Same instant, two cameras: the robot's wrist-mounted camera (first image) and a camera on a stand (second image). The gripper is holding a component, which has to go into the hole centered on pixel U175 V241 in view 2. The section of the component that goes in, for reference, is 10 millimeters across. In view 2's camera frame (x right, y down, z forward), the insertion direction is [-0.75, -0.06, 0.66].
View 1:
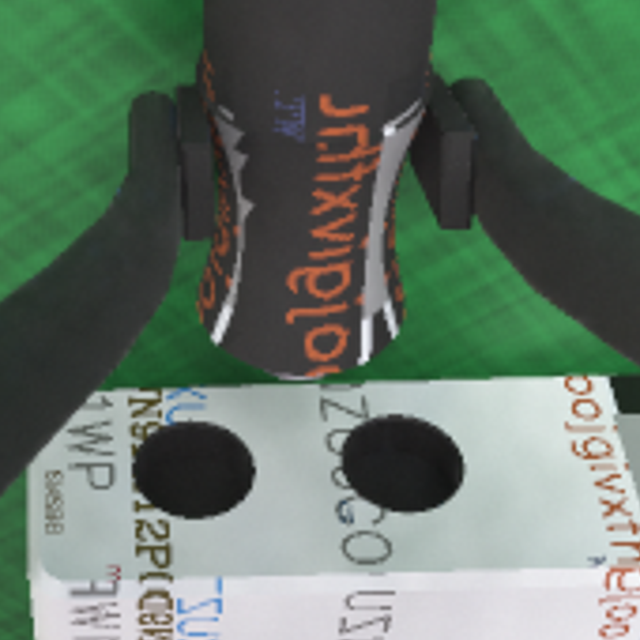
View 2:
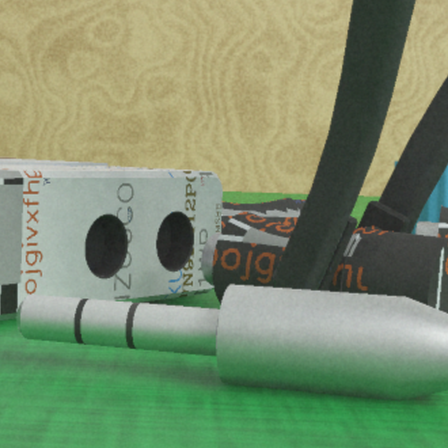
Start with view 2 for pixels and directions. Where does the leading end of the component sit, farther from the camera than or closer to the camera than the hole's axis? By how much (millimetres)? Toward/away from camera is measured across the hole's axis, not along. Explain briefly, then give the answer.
View 2: tip at [216, 258], hole at [175, 241]
View 1: tip at [297, 342], hole at [193, 468]
Let g be the gap along the axis, d the offset away from view 2's camera, and s the offset downward in view 2
s ≈ 2.5 mm
In view 2 it looks 7.7 mm out along the axis: 0.79 g + 0.62 d = 7.7
In view 1 it looks 9.1 mm across the axis (right is positive): -1.0 d + 0.02 s = 9.1
Solving: g = 16.8 mm, d = -9.0 mm
=> Closer, 9.0 mm

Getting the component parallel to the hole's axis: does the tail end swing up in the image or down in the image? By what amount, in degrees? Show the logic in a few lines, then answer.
Tip at [216, 258]
30 mm back along its center line: [363, 280]
If it were straight, that would be at [361, 275]
The difference has a component of 5.1 px down in the image
At about 6.01 px/mm, that's 5.1 / 6.01 = 0.8 mm
Its tail end leans asin(0.8 / 30) = 2° that way, so its tip points up in the image
=> Up, 2°

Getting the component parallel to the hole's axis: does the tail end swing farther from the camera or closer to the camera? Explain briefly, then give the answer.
If it were straight, the component would be seen about 54° from end-on
It's seen about 56° from end-on
Its tail end leans 56 - 54 = 2° farther from the camera, so its tip points closer to the camera
=> Closer
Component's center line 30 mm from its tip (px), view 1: [313, 80]
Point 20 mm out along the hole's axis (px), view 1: [198, 334]
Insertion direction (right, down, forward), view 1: [0.03, 0.68, 0.73]
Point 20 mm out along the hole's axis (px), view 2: [259, 250]
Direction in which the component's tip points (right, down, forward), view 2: [-0.76, -0.09, 0.64]
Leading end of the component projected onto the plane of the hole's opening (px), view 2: [145, 250]
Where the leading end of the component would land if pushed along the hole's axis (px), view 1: [285, 454]
